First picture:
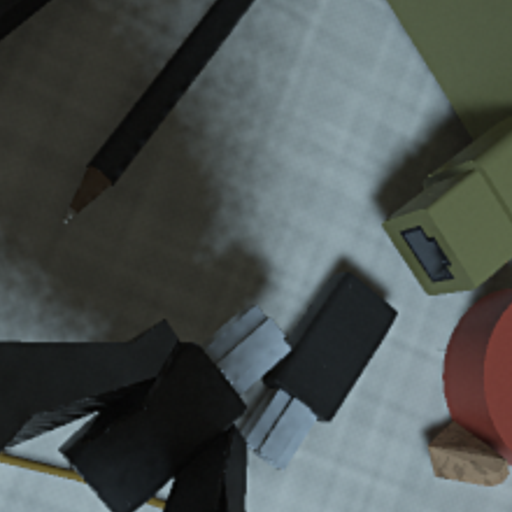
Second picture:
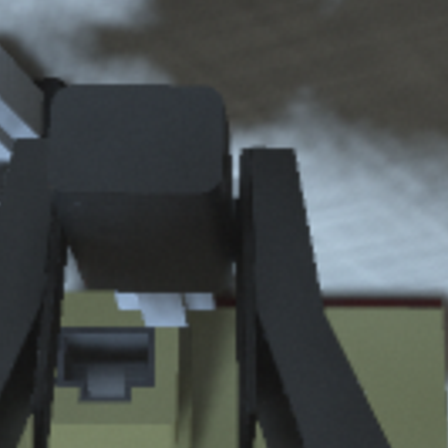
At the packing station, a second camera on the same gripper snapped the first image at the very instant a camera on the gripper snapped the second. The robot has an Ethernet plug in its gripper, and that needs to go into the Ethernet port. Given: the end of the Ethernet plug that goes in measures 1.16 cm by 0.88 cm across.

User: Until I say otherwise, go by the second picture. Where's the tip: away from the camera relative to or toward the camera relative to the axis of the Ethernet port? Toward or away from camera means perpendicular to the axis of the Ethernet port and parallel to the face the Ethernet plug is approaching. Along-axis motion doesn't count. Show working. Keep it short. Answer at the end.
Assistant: The second picture: tip at x=167, y=284, Ethernet port at x=106, y=356
The first picture: tip at x=268, y=327, Ethernet port at x=426, y=254
Let g be the gap along the axis, d the offset away from the second picture's camera, and s the offset to the right in the second picture
s ≈ 9.2 mm
In the second picture it looks 7.4 mm out along the axis: 0.29 g + 0.96 d - 0.06 s = 7.4
In the first picture it looks 33.5 mm out along the axis: 0.87 g + 0.48 d - 0.06 s = 33.5
Solving: g = 41.5 mm, d = -4.2 mm
=> Toward
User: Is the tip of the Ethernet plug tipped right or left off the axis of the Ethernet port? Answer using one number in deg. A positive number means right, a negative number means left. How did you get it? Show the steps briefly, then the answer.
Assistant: Tip at x=167, y=284
30 mm back along its center line: x=149, y=198
If it were straight, that would be at x=164, y=192
The difference has a component of 15.4 px left
At about 9.38 px/mm, that's 15.4 / 9.38 = 1.6 mm
Its back end leans asin(1.6 / 30) = 3° that way, so its tip points right
=> +3
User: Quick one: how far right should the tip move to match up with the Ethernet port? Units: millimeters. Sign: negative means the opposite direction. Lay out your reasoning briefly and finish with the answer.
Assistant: Tip at x=167, y=284, Ethernet port at x=106, y=356
Gap along the axis ≈ 41.1 mm
Pushed straight in, it lands at x=171, y=375
Its miss has a component of 63.0 px right
Scale that way ≈ 6.84 px/mm
Offset = 63.0 / 6.84 = 9.2 mm
=> -9.2
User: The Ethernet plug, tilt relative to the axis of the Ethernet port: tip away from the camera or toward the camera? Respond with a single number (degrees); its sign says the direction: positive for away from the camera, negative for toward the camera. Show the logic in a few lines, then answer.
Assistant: If it were straight, the Ethernet plug would be seen about 19° from end-on
It's seen about 18° from end-on
Its back end leans 19 - 18 = 1° toward the camera, so its tip points away from the camera
=> +1
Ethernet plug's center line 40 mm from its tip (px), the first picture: x=117, y=460
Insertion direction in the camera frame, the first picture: [0.76, -0.58, 0.30]
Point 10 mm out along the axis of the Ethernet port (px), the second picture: x=102, y=336
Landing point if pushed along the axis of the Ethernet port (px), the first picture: x=409, y=217
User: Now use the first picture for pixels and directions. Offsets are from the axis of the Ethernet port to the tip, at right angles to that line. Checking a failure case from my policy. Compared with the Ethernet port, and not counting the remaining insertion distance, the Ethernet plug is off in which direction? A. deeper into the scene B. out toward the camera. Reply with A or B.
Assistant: B
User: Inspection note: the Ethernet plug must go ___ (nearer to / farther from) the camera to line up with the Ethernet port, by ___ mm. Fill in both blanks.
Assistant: Farther from, 4.8 mm
